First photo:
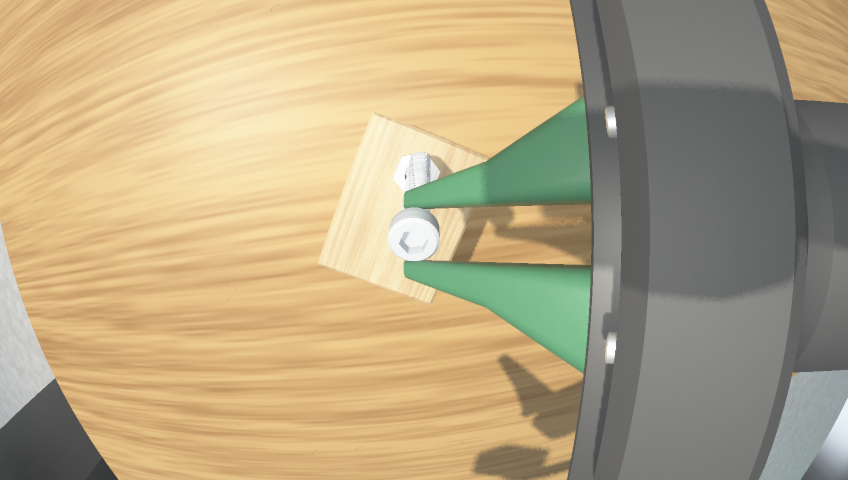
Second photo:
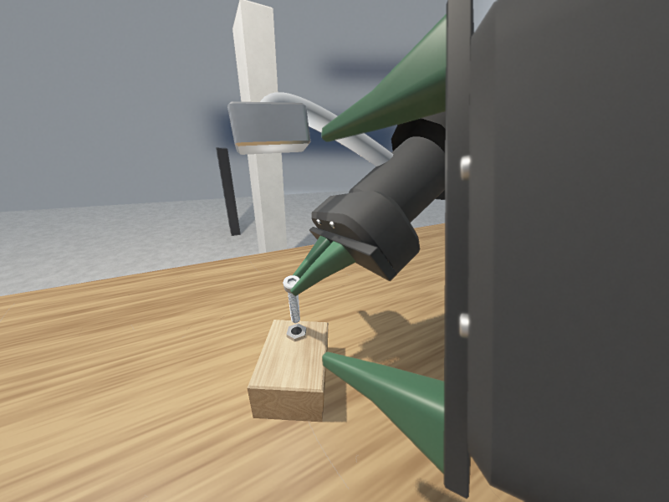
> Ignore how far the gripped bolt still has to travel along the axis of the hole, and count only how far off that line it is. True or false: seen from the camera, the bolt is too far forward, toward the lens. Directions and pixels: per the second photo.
False
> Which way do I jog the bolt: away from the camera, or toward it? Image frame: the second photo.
toward
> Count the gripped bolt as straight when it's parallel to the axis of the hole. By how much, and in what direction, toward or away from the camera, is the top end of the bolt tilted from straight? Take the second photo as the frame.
18.1° toward the camera
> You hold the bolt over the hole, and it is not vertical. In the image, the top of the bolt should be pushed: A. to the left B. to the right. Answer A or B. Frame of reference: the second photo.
B
